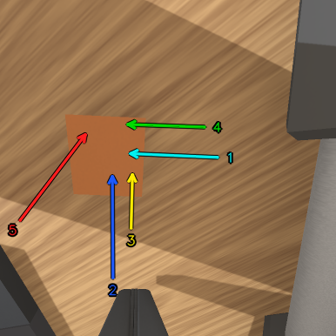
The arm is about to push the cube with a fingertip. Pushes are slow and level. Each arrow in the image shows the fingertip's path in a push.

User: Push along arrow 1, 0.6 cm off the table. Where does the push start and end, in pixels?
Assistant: From (217, 157) to (130, 153)

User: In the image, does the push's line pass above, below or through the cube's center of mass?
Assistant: Through it

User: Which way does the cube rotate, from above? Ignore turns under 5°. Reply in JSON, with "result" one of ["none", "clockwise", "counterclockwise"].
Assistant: {"result": "none"}
